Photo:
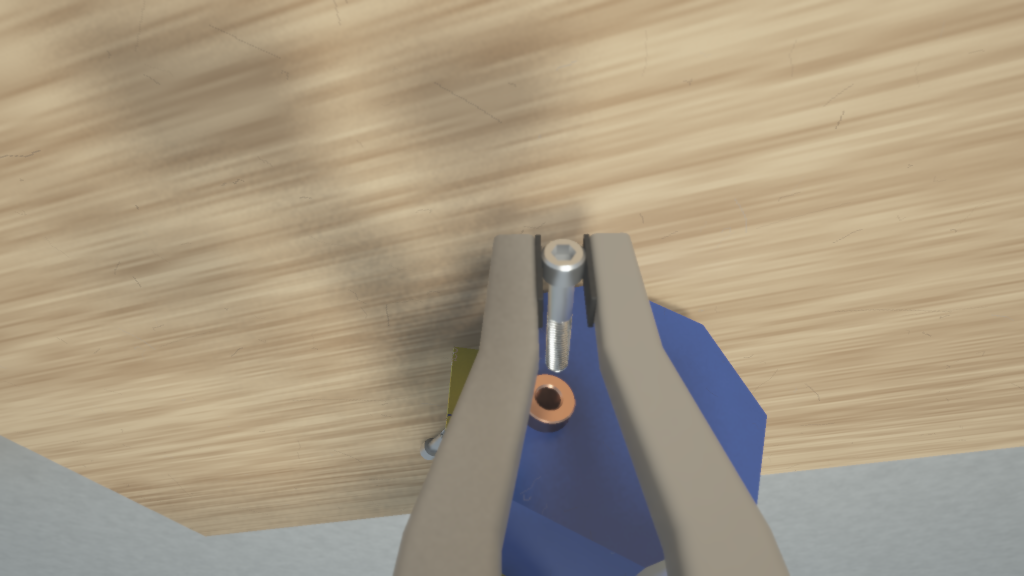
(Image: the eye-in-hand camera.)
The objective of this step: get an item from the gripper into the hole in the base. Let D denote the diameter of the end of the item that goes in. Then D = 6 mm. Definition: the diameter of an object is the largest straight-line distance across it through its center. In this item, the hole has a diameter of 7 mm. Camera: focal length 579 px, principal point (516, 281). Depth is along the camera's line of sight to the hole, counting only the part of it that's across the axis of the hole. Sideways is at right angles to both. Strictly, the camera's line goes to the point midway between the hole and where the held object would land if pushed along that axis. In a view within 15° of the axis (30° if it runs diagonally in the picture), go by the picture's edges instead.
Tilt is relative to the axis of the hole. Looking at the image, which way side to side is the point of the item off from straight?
Right
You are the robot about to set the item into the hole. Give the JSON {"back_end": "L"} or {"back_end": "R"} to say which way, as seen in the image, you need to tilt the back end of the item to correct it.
{"back_end": "R"}
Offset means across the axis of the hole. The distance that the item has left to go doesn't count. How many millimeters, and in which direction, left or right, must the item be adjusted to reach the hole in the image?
2.0 mm, right
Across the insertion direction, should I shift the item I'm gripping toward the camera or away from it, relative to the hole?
I should shift it toward the camera.
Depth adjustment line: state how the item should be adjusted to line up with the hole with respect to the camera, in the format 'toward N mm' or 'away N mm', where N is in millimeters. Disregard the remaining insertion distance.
toward 2.6 mm
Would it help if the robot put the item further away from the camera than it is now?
No
